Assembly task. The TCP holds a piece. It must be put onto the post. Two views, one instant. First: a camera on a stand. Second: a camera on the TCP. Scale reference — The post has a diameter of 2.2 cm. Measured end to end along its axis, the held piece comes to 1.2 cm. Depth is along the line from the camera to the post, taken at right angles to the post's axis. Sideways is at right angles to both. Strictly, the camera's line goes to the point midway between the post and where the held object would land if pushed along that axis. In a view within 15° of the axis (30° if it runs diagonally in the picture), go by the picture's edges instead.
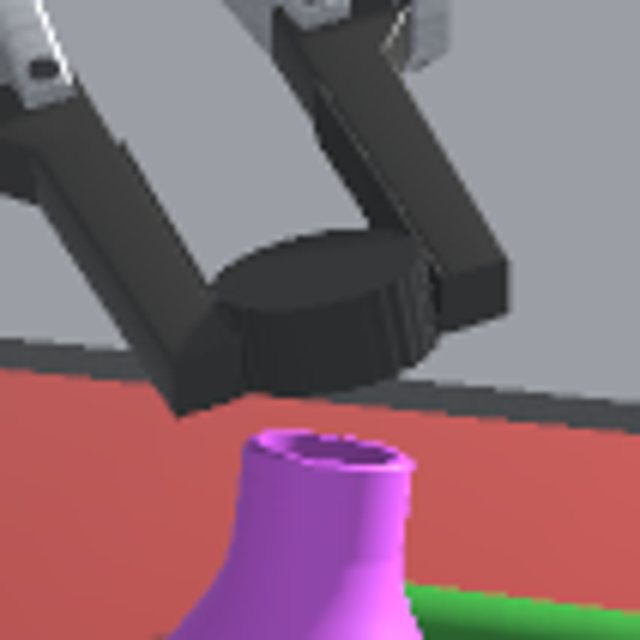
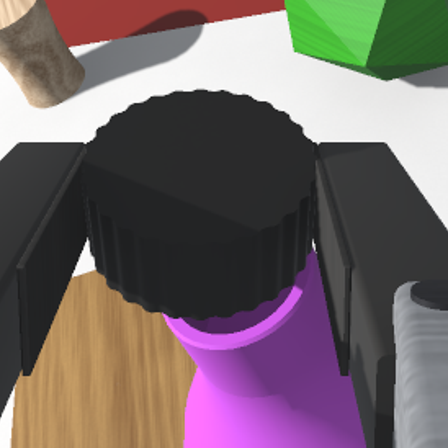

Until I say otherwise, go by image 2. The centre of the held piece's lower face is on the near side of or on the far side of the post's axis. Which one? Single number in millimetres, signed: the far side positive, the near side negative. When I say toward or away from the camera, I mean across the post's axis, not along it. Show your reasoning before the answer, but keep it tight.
Image 2: bottom at [201, 233], post at [235, 275]
Image 1: bottom at [334, 354], post at [328, 449]
Let g be the gap along the axis, d the offset away from image 2's camera, and s the offset to the right in image 2
s ≈ -0.8 mm
In image 2 it looks 6.6 mm out along the axis: 0.67 g + 0.74 d = 6.6
In image 1 it looks 12.2 mm out along the axis: 0.98 g - 0.12 d - 0.13 s = 12.2
Solving: g = 12.1 mm, d = -2.0 mm
Answer: -2.0
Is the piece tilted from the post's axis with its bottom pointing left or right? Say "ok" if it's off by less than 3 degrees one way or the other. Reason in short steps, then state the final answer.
Bottom at [201, 233]
10 mm back along its center line: [199, 173]
If it were straight, that would be at [169, 182]
The difference has a component of 30.3 px right
At about 8.48 px/mm, that's 30.3 / 8.48 = 3.6 mm
Its upper end leans asin(3.6 / 10) = 21° that way, so its bottom points left
Answer: Left
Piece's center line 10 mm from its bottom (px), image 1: [319, 283]
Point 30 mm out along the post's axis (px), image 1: [357, 220]
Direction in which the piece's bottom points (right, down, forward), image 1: [0.18, 0.91, 0.36]
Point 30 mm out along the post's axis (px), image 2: [142, 125]
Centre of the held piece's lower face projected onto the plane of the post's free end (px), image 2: [235, 288]
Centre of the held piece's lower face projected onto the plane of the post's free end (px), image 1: [322, 446]
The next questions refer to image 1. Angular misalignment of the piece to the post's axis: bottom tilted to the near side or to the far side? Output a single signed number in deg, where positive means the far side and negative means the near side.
+13
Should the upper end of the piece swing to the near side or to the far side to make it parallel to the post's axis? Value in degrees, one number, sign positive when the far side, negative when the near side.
+13
